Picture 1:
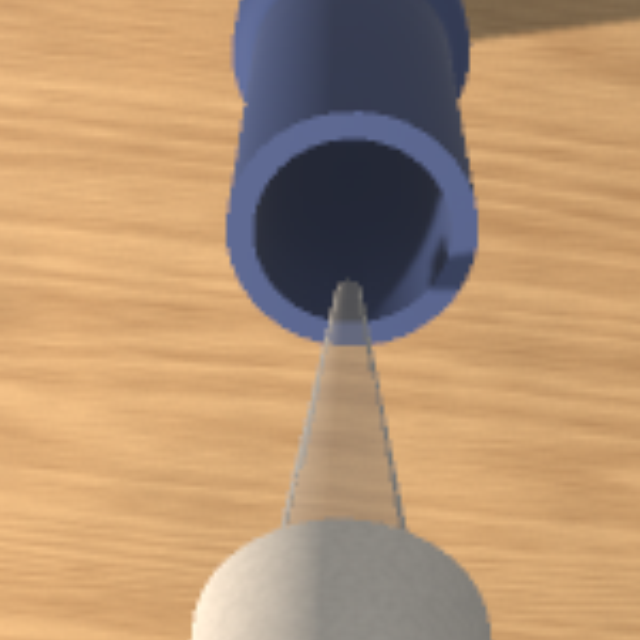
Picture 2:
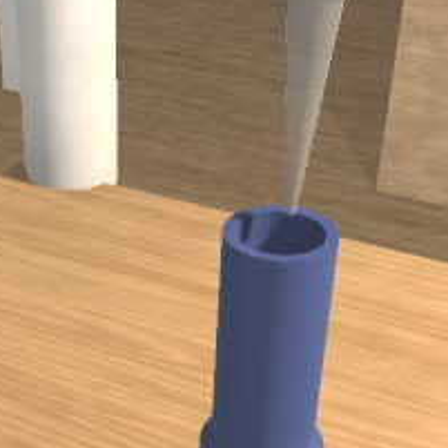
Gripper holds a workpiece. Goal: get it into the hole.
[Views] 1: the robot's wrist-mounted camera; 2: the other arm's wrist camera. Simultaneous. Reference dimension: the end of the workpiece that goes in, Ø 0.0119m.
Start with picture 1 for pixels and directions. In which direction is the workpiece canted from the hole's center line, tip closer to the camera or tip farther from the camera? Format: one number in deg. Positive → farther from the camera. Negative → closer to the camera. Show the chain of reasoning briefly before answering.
Tip at (348, 291)
50 mm back along its center line: (341, 623)
If it were straight, that would be at (349, 590)
The difference has a component of 34.0 px farther from the camera
At about 11.53 px/mm, that's 34.0 / 11.53 = 2.9 mm
Its rear end leans asin(2.9 / 50) = 3° that way, so its tip points closer to the camera
Final answer: -3
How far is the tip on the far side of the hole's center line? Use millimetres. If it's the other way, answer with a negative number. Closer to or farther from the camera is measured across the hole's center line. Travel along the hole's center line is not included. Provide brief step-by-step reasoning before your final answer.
Picture 1: tip at (348, 291), hole at (352, 233)
Picture 2: tip at (289, 213), hole at (280, 232)
Let g be the gap along the axis, d the offset away from picture 1's camera, and s the offset to the right in picture 1
s ≈ -0.4 mm
In picture 1 it looks 5.5 mm out along the axis: 0.39 g + 0.92 d = 5.5
In picture 2 it looks 4.1 mm out along the axis: 0.88 g + 0.46 d + 0.11 s = 4.1
Solving: g = 2.0 mm, d = 5.1 mm
Final answer: +5.1
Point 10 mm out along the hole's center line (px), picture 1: (352, 276)
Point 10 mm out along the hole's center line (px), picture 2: (284, 188)
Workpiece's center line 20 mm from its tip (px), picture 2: (300, 120)
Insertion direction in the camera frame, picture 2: [0.00, 0.81, 0.59]
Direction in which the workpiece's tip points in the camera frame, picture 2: [-0.03, 0.84, 0.55]
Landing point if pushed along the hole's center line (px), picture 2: (288, 221)
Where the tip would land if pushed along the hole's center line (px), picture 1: (348, 282)
